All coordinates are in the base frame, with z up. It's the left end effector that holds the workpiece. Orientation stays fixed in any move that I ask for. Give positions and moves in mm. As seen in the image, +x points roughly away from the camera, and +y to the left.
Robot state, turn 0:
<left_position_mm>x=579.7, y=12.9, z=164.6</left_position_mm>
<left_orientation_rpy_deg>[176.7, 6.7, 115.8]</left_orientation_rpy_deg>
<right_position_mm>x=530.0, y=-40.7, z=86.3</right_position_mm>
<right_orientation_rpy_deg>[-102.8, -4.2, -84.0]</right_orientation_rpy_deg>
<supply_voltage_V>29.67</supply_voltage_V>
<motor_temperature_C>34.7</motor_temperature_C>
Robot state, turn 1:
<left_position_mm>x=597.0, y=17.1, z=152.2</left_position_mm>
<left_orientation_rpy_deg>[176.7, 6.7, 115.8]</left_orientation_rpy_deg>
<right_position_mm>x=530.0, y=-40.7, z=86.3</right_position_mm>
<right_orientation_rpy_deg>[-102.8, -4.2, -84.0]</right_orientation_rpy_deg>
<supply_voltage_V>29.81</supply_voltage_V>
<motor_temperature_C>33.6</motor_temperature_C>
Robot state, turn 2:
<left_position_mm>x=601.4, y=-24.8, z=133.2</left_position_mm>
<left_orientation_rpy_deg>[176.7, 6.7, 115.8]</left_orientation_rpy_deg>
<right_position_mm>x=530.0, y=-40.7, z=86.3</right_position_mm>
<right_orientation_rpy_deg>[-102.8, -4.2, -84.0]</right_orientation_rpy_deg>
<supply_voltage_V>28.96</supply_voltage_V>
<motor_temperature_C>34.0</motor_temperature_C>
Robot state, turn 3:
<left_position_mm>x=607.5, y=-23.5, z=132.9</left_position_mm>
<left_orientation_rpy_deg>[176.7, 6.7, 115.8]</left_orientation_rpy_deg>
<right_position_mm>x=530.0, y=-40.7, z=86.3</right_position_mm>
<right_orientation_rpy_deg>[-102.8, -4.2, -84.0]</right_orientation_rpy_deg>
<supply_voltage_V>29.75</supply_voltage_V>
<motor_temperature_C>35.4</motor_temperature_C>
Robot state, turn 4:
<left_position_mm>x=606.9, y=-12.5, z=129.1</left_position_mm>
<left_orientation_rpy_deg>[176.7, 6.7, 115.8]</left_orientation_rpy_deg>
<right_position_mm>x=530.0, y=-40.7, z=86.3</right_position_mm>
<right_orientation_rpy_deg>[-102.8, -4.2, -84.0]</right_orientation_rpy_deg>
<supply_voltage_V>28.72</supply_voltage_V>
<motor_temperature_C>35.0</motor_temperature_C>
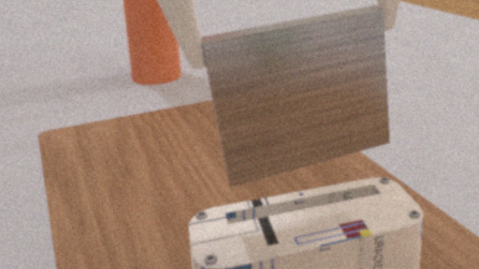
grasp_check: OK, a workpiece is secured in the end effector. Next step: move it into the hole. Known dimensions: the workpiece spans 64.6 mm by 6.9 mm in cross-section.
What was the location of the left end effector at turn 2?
x=601.4, y=-24.8, z=133.2
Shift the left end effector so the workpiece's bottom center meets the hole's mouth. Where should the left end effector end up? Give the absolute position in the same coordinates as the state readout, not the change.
x=614.8, y=-8.8, z=104.6
